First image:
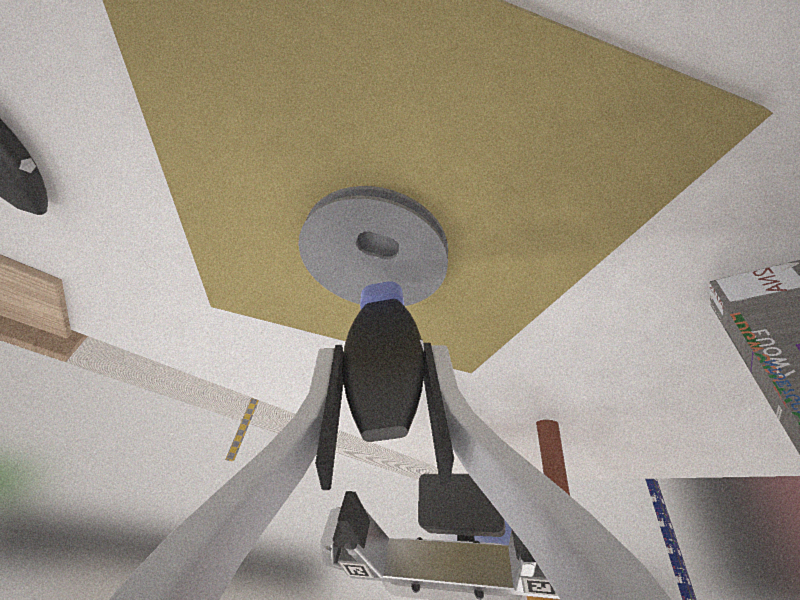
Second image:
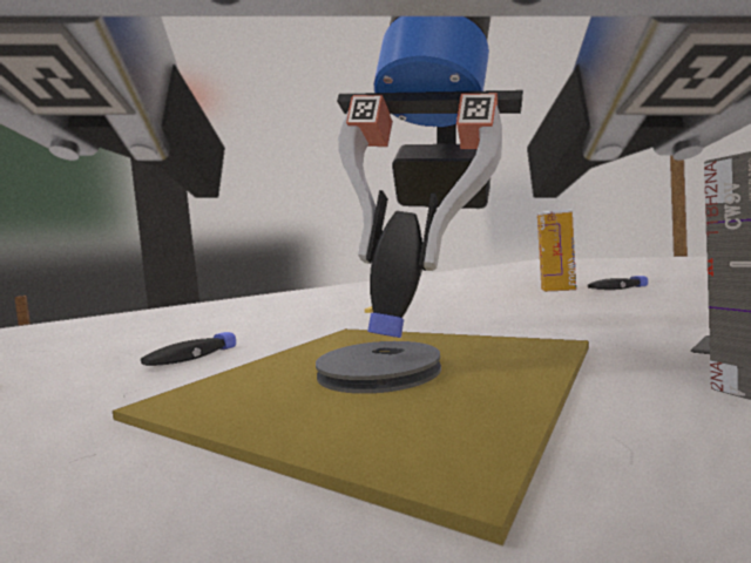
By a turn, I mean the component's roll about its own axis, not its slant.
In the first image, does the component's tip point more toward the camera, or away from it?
Away
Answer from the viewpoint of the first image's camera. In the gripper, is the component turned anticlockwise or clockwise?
Anticlockwise
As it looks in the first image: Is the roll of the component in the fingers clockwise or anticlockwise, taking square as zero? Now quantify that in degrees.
Anticlockwise, 10°
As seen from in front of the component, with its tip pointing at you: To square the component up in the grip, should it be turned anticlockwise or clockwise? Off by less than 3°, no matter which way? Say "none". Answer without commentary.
Anticlockwise
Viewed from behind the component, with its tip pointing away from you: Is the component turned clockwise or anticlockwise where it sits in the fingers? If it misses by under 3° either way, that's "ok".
Anticlockwise
